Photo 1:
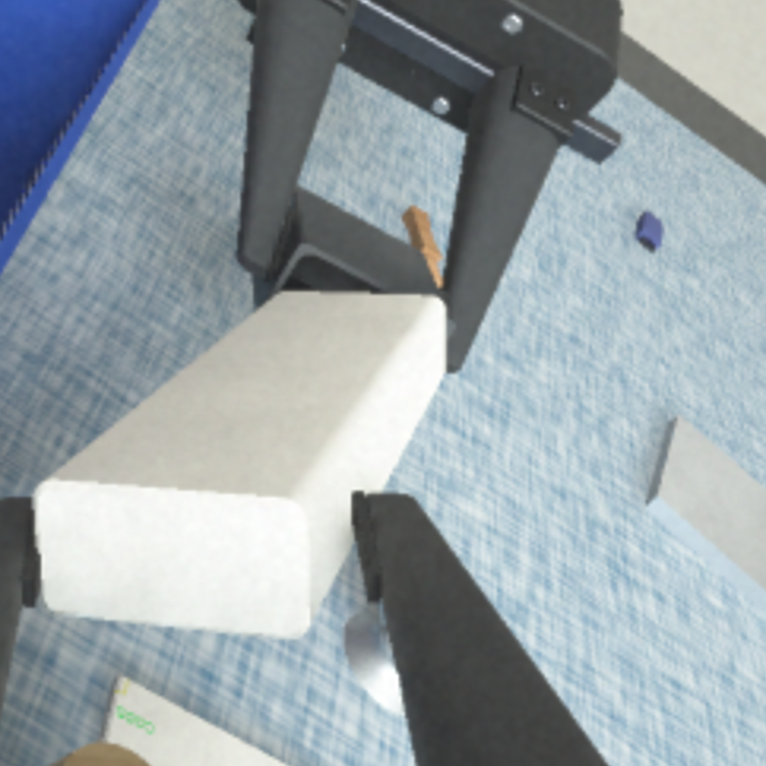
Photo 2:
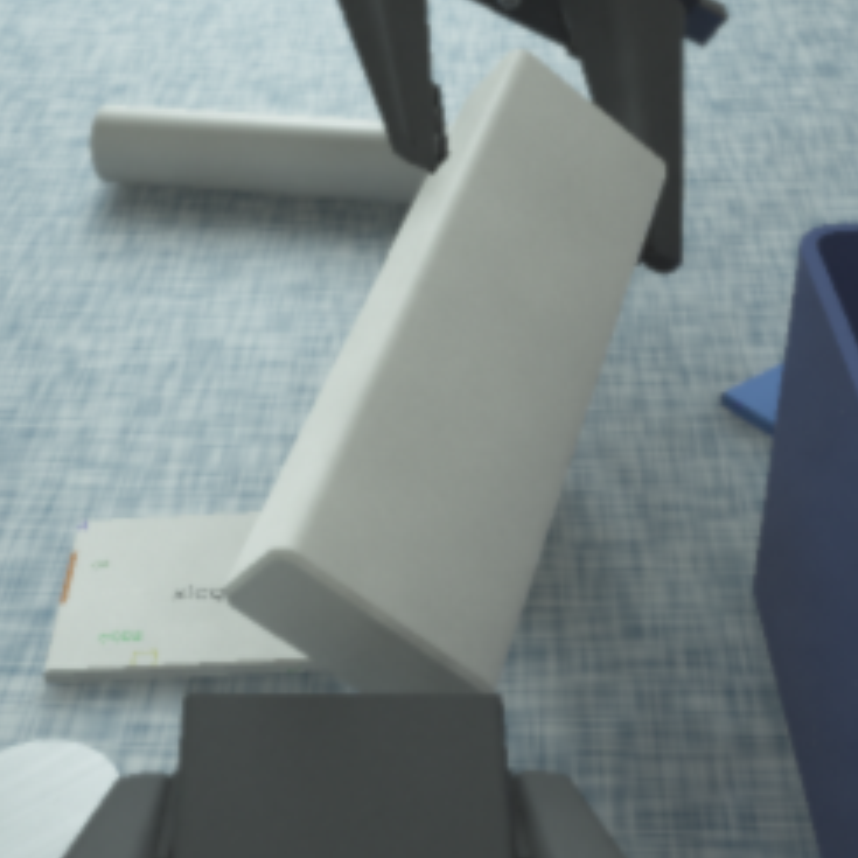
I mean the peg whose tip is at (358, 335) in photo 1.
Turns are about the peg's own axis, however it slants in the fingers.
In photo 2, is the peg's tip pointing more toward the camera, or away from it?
Toward
